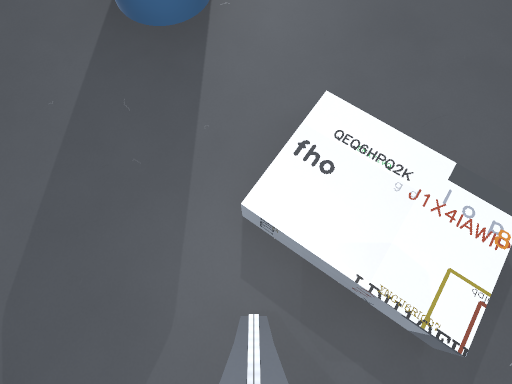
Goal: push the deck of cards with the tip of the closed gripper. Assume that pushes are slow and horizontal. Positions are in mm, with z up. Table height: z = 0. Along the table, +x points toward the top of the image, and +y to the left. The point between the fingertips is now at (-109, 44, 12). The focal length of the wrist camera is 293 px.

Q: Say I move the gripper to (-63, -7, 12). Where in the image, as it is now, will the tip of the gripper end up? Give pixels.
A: (393, 196)

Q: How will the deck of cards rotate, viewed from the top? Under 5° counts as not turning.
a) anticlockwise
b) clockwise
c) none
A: c
